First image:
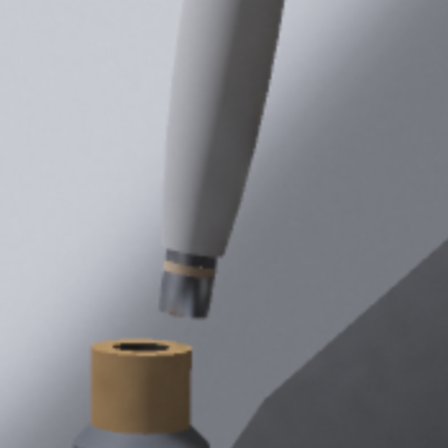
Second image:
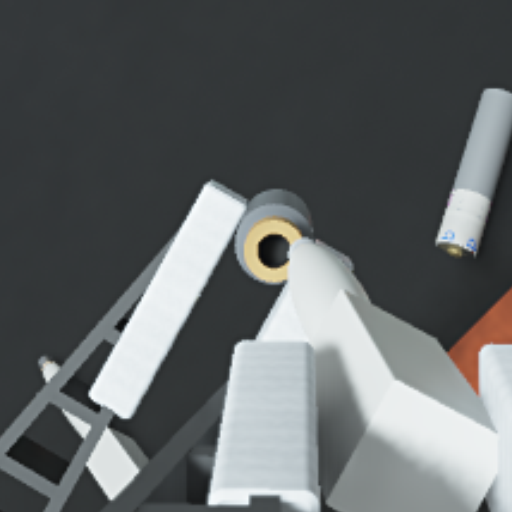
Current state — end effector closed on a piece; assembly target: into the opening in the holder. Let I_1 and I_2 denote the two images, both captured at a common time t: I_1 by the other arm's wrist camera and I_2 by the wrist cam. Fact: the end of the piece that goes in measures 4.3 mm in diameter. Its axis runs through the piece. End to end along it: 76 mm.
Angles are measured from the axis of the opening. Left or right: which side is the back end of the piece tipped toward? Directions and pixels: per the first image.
Right
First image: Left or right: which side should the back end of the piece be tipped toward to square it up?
Left
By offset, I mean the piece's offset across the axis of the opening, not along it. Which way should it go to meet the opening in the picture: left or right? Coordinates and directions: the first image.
Left
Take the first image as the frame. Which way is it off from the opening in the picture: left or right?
Right
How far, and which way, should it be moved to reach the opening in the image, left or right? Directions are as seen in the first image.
3 mm left
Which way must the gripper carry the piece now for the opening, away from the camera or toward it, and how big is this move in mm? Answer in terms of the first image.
Toward the camera, 2 mm.
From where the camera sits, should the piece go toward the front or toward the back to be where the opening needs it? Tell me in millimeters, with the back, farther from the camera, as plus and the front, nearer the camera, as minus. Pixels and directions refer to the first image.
-2 mm
